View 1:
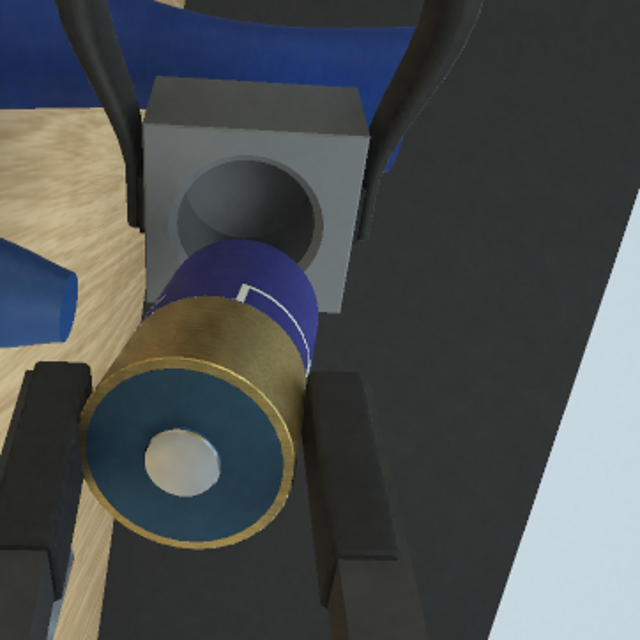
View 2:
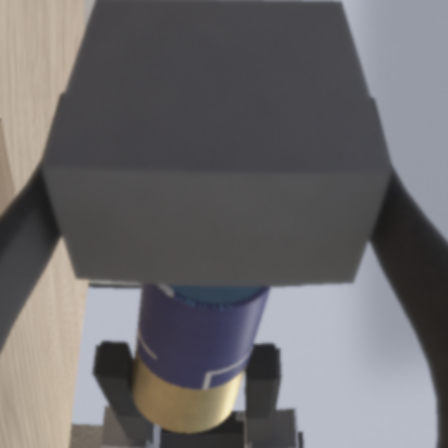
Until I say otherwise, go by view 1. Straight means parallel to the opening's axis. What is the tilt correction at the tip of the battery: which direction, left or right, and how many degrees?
Left, 7°

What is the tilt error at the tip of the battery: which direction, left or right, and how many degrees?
Right, 7°

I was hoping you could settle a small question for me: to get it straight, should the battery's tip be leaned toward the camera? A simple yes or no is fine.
Yes

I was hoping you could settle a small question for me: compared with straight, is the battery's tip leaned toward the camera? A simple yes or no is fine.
No

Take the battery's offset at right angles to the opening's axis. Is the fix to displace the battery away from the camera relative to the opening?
No
